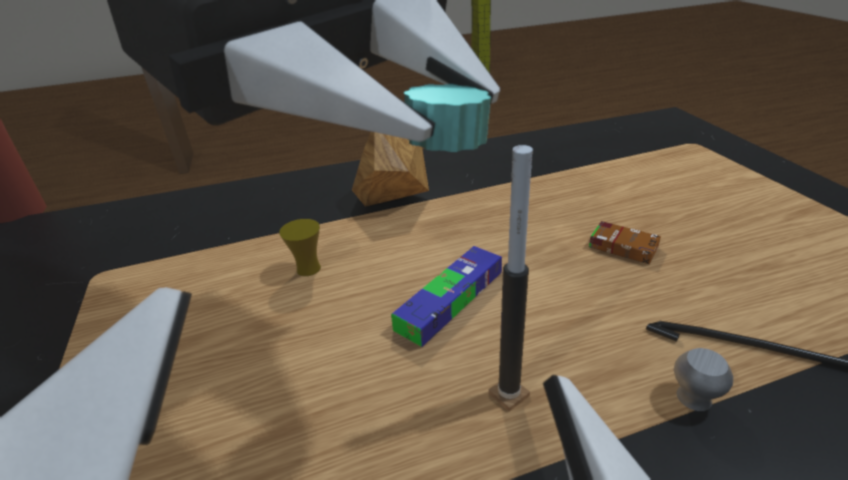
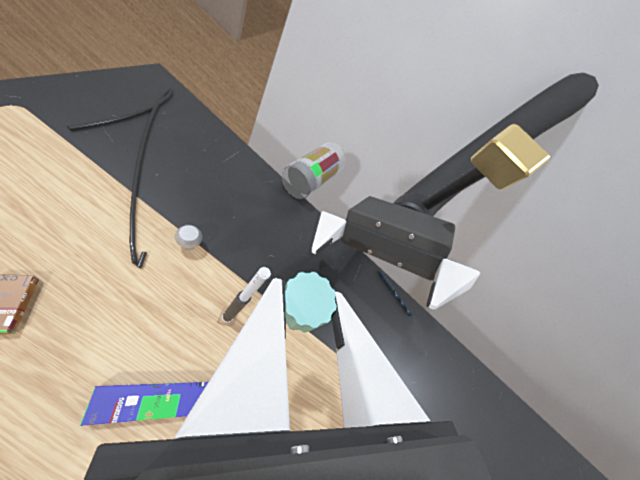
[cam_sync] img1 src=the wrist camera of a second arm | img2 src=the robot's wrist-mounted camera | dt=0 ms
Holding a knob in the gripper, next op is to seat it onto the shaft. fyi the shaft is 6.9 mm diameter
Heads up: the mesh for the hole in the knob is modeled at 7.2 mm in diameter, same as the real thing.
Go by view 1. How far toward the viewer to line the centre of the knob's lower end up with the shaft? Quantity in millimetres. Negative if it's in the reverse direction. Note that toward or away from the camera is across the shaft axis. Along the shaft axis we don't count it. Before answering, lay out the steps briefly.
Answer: View 1: bottom at [445, 137], shaft at [522, 149]
View 2: bottom at [302, 305], shaft at [264, 273]
Let g be the gap along the axis, d the offset away from view 1's camera, and s the offset to the right in view 1
s ≈ -26.8 mm
In view 1 it looks 3.2 mm out along the axis: 0.91 g + 0.41 d + 0.03 s = 3.2
In view 2 it looks -0.9 mm out along the axis: 0.43 g - 0.82 d + 0.38 s = -0.9
Solving: g = 7.7 mm, d = -7.3 mm
Answer: -7.3
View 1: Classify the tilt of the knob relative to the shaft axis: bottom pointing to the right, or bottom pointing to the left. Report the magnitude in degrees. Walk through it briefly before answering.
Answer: Bottom at [445, 137]
10 mm back along its center line: [446, 108]
If it were straight, that would be at [444, 109]
The difference has a component of 2.3 px to the right
At about 3.01 px/mm, that's 2.3 / 3.01 = 0.8 mm
Its back end leans asin(0.8 / 10) = 5° that way, so its bottom points to the left
Answer: 5 degrees left
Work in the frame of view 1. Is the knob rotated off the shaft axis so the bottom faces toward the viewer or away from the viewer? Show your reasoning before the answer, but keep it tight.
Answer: If it were straight, the knob would be seen about 67° from end-on
It's seen about 72° from end-on
Its back end leans 72 - 67 = 5° away from the viewer, so its bottom points toward the viewer
Answer: Toward
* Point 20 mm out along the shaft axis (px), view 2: [275, 259]
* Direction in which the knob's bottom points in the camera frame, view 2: [-0.36, 0.48, 0.80]
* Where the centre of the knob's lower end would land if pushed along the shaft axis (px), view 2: [296, 308]
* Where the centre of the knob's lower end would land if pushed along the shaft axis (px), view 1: [445, 158]
